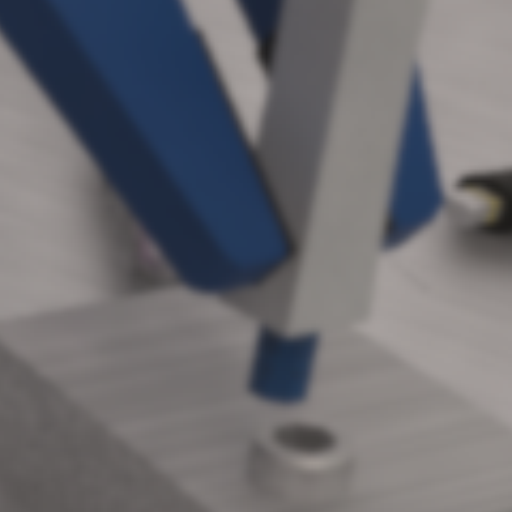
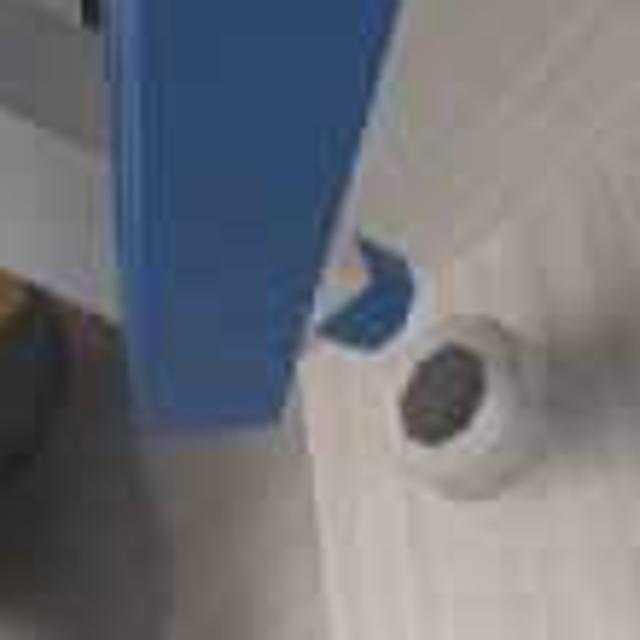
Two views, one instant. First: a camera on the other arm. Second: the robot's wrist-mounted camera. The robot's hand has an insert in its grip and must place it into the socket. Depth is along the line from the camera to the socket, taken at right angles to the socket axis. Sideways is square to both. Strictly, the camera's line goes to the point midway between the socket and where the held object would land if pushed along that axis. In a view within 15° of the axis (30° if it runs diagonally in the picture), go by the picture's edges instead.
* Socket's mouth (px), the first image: (304, 438)
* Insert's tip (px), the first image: (276, 392)
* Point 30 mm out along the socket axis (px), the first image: (345, 144)
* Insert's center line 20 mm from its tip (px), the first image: (317, 192)
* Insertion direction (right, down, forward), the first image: [-0.03, 0.82, 0.57]
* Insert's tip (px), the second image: (376, 303)
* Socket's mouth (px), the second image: (442, 395)
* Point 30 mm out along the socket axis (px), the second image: (62, 191)
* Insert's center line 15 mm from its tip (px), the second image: (197, 219)
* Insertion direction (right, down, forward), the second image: [0.72, 0.26, 0.64]
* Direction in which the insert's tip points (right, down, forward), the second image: [0.71, 0.18, 0.68]
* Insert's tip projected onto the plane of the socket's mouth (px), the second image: (437, 338)
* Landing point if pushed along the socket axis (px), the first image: (269, 444)
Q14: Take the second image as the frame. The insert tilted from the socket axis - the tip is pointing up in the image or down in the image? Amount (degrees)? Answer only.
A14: 3.0° up
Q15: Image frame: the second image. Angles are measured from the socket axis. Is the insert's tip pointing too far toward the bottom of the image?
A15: No
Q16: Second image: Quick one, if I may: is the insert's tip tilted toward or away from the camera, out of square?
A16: Away
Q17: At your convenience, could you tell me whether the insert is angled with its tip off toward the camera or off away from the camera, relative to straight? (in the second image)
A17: Away
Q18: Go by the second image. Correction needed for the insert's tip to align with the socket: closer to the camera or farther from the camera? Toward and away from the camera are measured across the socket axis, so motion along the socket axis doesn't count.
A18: Closer
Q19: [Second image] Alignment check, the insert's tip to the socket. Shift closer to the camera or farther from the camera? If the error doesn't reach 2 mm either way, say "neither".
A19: Closer
